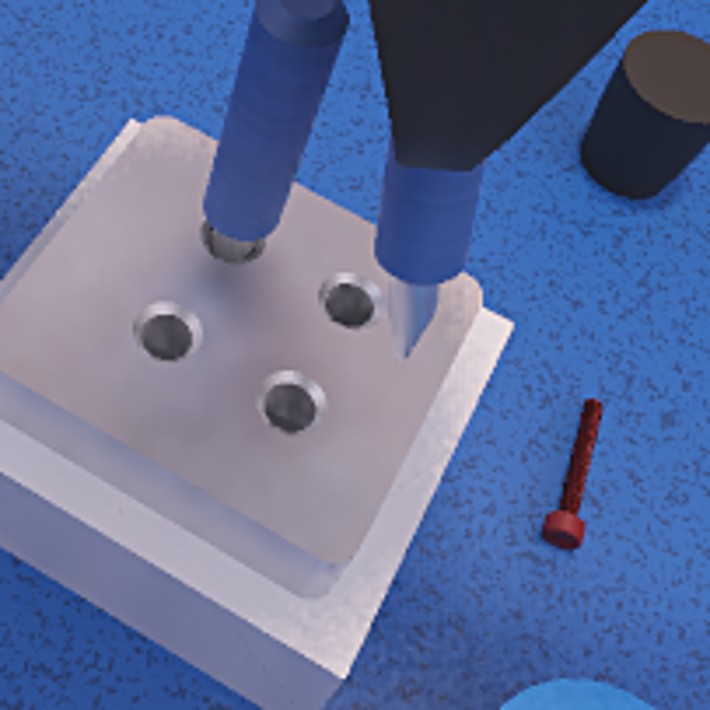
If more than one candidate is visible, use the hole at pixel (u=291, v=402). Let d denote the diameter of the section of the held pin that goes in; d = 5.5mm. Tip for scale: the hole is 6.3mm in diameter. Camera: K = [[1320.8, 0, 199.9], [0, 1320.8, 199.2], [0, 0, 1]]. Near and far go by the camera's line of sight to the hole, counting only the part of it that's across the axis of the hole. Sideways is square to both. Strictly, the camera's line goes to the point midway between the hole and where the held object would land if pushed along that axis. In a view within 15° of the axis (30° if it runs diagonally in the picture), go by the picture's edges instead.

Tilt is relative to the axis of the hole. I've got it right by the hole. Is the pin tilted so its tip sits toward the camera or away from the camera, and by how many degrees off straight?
Tip toward the camera, 11.4°
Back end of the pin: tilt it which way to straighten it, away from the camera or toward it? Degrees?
Toward the camera, 11.4°
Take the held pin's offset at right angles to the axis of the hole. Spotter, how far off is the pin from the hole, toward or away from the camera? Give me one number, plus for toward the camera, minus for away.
-6 mm
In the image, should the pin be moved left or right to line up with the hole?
Left
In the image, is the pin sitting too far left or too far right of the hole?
Right
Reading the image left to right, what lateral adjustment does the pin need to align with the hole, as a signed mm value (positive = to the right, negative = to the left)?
-9 mm
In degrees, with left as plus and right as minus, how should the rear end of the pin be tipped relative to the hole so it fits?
-13.5°
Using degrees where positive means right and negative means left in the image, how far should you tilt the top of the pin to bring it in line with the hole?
13.5°
